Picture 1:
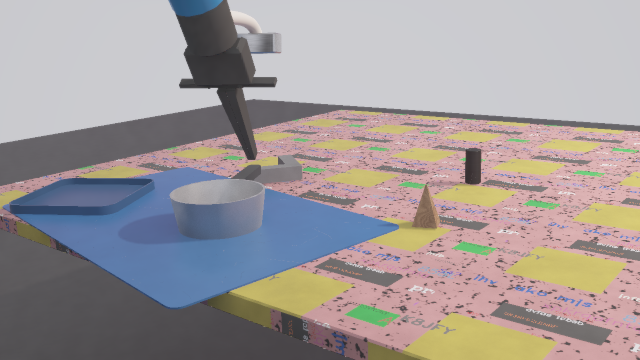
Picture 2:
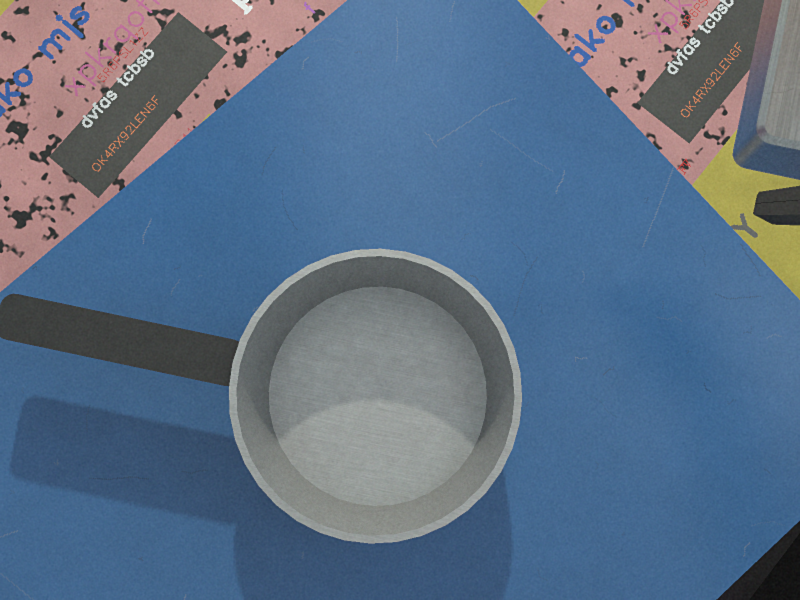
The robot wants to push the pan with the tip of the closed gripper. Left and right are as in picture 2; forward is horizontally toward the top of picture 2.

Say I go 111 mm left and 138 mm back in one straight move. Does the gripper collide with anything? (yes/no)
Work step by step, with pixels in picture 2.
Path of the gripper's tip: (762, 208) to (476, 578)
Height above the table: 131 mm to 131 mm
Nothing is in the way.
Answer: no
